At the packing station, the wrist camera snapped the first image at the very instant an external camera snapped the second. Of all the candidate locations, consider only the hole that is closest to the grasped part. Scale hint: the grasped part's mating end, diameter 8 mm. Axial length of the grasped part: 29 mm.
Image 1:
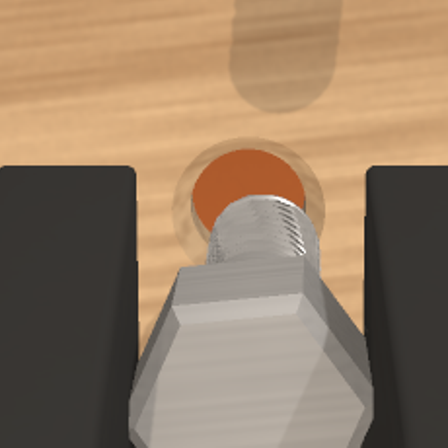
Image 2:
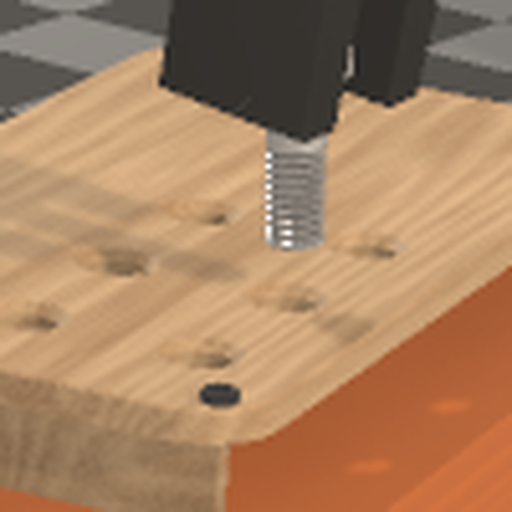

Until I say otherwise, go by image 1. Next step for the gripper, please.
Swing the grasped part's tail end 3 deg further from the camera, pivoting on its leading end. Shift the grasped part 1 mm to the left. Then guide it straight in.
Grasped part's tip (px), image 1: (264, 247)
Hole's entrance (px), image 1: (248, 211)
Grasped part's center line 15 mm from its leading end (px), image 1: (257, 325)
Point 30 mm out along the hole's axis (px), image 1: (247, 399)
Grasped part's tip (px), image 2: (294, 241)
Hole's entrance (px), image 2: (285, 296)
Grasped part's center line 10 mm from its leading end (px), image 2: (295, 164)
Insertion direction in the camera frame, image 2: [-0.08, 0.99, 0.07]
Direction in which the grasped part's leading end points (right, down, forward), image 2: [-0.02, 1.00, 0.07]
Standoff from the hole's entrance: 7 mm
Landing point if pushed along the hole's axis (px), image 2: (290, 294)
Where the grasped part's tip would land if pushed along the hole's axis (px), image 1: (263, 212)
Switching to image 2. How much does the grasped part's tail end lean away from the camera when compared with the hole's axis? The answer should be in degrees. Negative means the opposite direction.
0
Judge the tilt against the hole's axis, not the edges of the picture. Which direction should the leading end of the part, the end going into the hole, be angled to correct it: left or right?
left
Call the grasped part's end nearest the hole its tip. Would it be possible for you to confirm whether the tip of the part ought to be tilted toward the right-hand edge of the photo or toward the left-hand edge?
It ought to be tilted toward the left-hand edge.
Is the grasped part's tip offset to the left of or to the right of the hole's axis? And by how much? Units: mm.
1 mm right
